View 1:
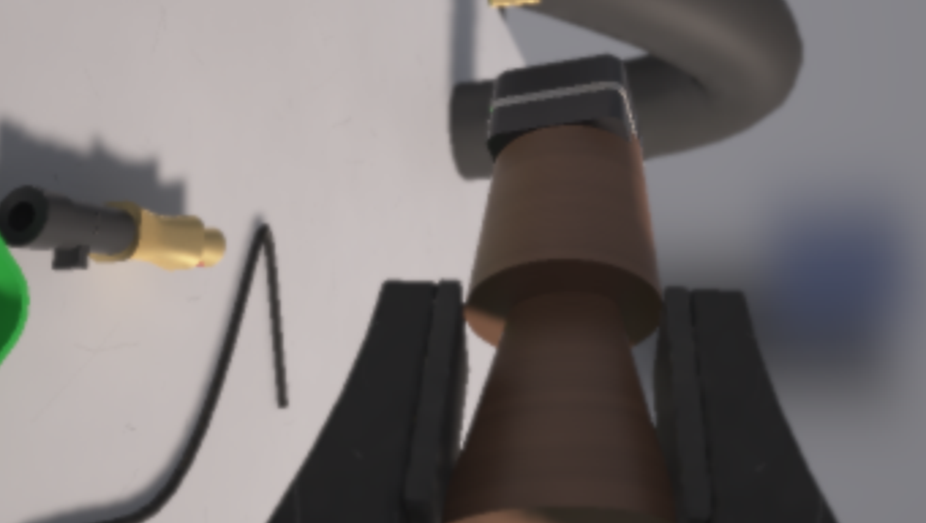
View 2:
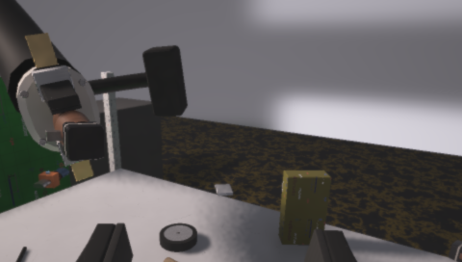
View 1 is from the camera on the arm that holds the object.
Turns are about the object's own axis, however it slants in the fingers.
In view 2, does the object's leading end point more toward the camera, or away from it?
Toward

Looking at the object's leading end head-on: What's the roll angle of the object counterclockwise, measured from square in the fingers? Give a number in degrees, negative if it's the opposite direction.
-14.6
